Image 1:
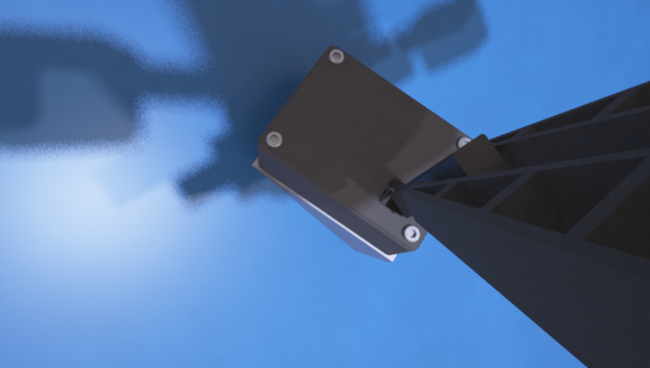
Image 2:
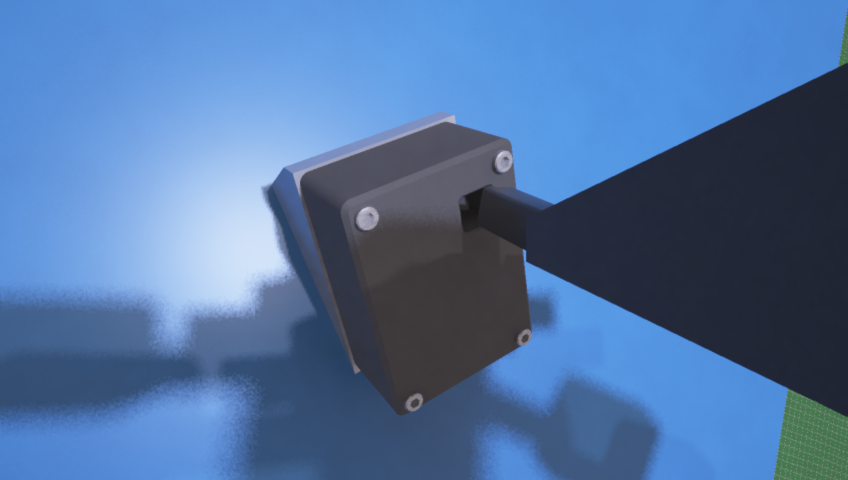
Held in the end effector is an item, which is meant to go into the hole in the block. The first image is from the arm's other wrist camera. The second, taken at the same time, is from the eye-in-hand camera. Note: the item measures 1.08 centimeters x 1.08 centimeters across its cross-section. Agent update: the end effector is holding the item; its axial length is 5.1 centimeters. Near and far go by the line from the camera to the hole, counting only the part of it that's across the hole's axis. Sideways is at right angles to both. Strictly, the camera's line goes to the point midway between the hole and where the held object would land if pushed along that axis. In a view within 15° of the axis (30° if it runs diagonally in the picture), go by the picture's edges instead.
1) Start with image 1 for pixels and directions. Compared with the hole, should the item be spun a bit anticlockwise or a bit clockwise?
anticlockwise

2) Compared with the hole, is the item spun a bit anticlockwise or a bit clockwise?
clockwise

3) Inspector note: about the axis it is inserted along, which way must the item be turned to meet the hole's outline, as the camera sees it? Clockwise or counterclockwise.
counterclockwise

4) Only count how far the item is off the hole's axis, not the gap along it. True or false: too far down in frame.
True
